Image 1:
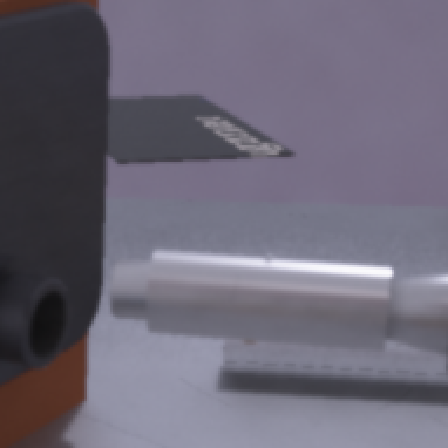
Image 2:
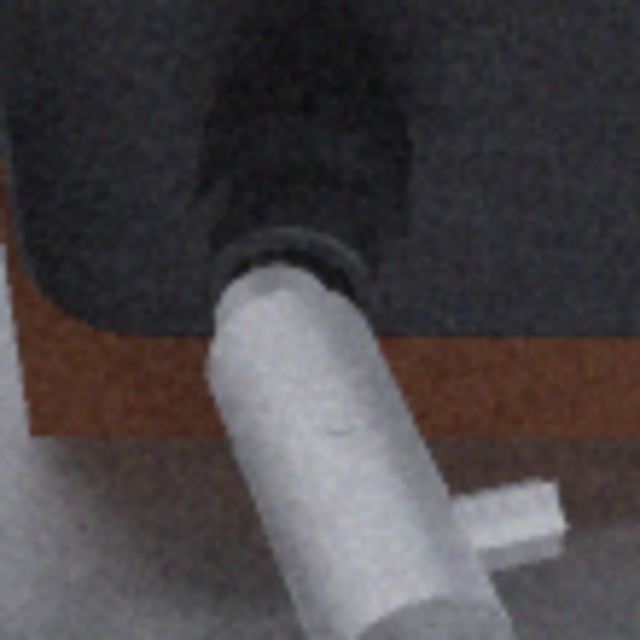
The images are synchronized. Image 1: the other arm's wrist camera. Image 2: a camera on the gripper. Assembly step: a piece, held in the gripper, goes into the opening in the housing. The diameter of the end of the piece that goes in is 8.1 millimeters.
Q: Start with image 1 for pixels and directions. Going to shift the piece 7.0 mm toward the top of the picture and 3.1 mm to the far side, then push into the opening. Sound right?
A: Not yet. That move goes the wrong way. Tilt the piece's back end 8 degrees toward the bottom of the picture and 17 degrees to the near side, pivoting on its leading end. Move the piece 7.0 mm toward the bottom of the picture and 3.1 mm to the far side. Then guide it straight in.
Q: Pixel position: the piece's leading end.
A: (115, 287)
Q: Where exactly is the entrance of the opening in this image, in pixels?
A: (48, 324)
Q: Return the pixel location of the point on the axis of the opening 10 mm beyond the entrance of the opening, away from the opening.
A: (109, 339)
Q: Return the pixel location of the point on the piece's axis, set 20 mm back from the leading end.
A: (264, 299)
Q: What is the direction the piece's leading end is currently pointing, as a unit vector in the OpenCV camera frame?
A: [-0.97, -0.09, 0.23]
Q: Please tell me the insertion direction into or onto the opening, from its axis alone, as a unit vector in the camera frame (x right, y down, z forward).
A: [-0.84, -0.21, 0.50]
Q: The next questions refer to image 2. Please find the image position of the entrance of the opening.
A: (290, 300)
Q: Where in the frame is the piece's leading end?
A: (269, 311)
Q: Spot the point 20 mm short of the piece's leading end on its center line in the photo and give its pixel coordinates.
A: (348, 494)
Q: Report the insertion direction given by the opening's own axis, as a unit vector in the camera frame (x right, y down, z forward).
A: [0.01, -0.60, 0.80]
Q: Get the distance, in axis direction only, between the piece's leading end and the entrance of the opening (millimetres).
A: 10.9
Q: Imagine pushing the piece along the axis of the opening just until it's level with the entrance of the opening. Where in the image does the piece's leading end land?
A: (281, 218)
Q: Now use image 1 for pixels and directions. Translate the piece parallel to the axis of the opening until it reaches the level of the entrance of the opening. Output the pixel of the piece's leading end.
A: (48, 273)
